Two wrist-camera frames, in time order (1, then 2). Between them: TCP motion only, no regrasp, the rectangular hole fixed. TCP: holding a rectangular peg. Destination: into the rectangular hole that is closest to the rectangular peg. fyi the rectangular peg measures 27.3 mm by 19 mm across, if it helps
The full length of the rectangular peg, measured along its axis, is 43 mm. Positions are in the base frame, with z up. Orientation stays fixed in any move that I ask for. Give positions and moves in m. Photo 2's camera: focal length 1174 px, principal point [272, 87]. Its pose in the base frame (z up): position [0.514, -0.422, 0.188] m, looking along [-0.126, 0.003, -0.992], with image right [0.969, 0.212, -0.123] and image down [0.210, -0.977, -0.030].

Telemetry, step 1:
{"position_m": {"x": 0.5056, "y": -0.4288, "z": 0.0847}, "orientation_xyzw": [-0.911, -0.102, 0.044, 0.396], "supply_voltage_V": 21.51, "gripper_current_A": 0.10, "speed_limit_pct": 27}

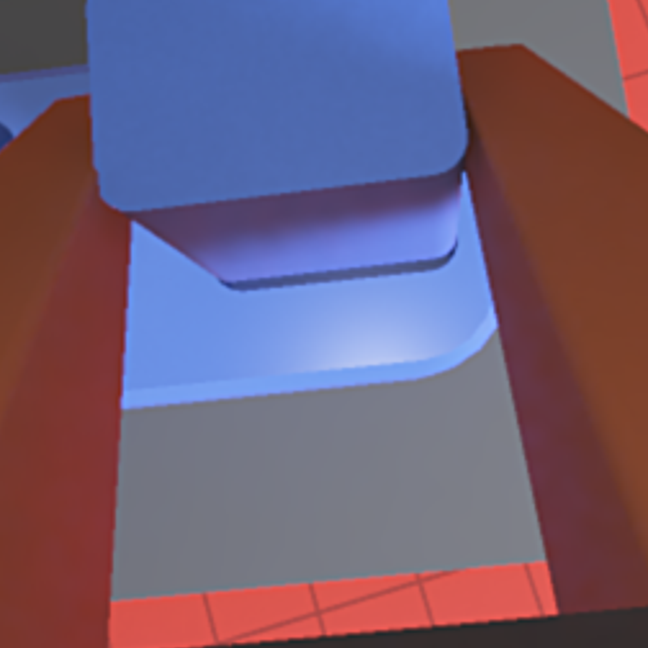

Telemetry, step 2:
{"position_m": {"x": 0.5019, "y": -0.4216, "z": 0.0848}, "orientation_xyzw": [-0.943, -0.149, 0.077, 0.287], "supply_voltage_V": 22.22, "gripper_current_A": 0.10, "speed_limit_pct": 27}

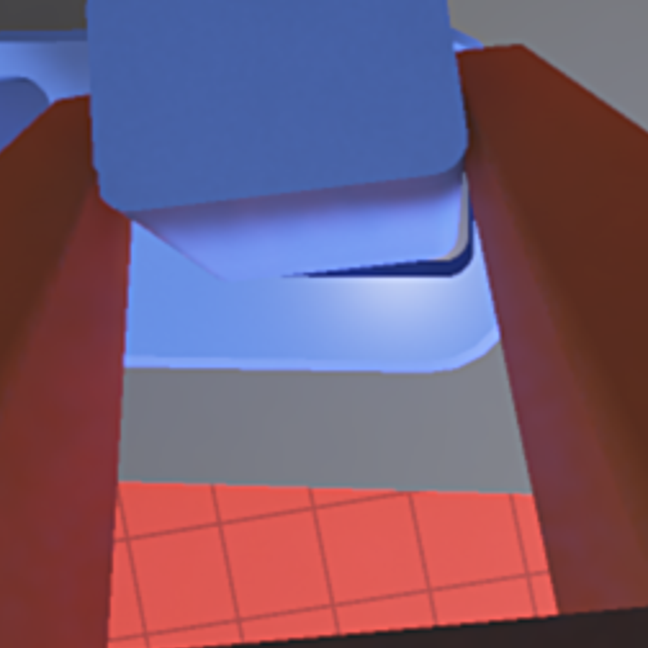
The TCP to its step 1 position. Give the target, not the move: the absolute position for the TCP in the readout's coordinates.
{"x": 0.5056, "y": -0.4288, "z": 0.0847}

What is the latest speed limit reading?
27%
